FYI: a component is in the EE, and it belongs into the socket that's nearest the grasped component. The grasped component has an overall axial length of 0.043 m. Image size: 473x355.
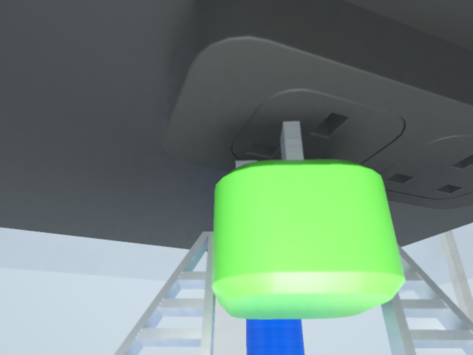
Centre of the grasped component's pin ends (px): (286, 144)
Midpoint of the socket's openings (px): (314, 141)
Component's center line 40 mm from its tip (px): (299, 296)
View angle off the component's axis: 57.8°
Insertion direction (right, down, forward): [-0.01, -0.88, 0.48]
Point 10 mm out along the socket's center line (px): (318, 173)
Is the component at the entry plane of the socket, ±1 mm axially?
Yes
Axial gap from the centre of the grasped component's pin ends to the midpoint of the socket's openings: 0 mm
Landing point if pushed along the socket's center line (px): (286, 144)
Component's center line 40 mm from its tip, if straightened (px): (299, 296)
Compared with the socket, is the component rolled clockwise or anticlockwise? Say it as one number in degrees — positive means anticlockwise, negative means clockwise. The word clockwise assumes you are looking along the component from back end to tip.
22.6
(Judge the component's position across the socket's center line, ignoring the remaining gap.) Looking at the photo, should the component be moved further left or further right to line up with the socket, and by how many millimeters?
Further right, 8 mm
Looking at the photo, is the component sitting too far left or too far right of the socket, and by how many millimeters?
Too far left, 8 mm
